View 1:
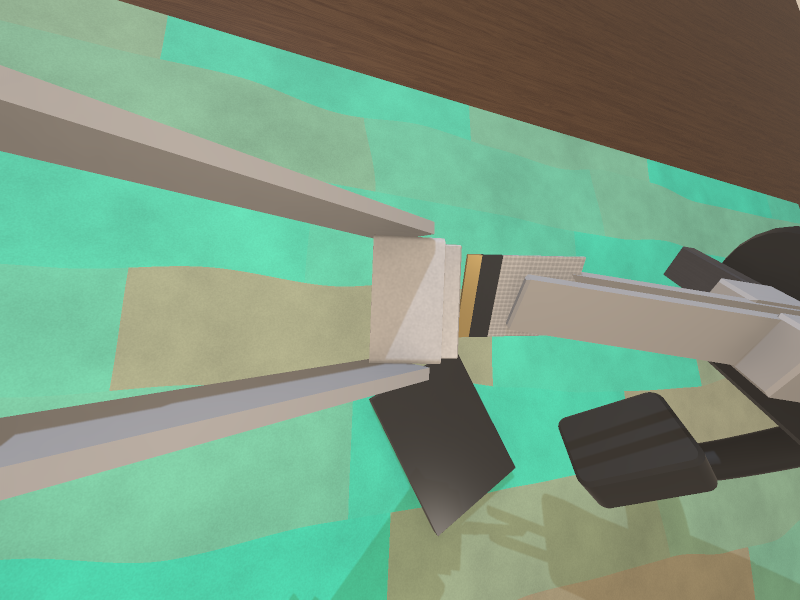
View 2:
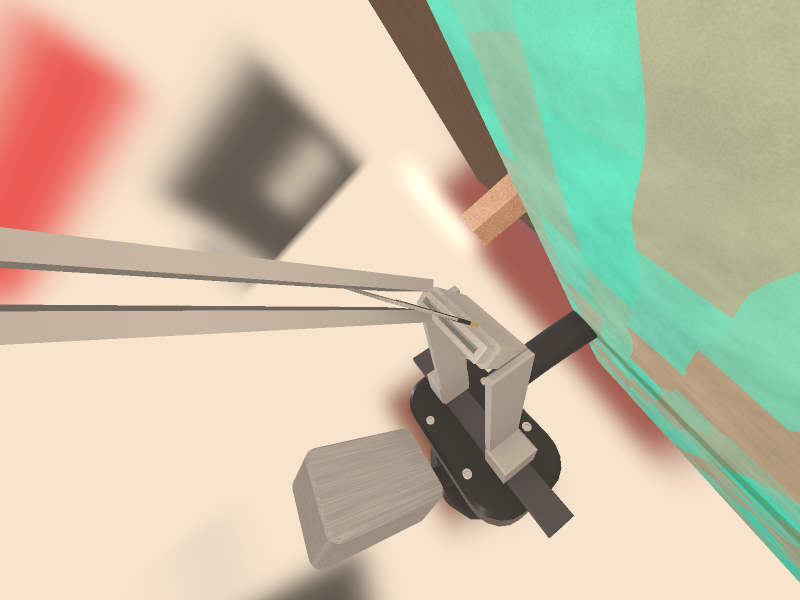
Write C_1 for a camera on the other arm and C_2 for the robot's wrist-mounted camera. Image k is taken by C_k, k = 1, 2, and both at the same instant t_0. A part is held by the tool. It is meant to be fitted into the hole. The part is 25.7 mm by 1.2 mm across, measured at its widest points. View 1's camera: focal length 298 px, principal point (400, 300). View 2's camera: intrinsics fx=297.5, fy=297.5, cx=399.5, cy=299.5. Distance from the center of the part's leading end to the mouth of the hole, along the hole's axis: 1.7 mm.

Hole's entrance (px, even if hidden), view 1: (456, 301)
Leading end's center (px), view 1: (461, 297)
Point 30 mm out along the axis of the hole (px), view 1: (558, 305)
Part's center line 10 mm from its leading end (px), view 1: (494, 297)
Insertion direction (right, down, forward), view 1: [-1.00, -0.04, -0.08]
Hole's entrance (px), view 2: (446, 322)
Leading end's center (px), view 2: (444, 315)
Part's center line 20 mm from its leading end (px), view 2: (398, 302)
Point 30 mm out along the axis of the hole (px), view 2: (372, 310)
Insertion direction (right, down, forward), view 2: [0.72, 0.15, 0.68]
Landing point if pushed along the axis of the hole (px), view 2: (447, 315)
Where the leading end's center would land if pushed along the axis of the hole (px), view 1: (455, 297)

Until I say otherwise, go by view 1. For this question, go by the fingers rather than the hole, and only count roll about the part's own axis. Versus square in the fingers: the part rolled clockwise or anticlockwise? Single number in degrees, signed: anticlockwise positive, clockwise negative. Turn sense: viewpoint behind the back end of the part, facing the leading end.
-10

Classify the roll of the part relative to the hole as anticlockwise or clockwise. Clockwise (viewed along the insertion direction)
Anticlockwise

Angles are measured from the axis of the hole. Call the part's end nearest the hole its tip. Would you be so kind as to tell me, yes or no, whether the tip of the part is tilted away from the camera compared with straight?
No

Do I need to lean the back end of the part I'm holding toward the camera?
Yes.

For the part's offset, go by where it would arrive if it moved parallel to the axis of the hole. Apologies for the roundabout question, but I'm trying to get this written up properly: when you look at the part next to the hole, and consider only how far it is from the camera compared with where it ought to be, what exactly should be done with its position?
Move it closer to the camera

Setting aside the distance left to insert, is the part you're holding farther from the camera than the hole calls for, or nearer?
Farther

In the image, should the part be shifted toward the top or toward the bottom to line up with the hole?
Toward the bottom

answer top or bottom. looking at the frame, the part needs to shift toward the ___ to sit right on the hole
bottom

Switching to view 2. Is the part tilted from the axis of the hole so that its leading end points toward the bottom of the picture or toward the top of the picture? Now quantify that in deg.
3° down
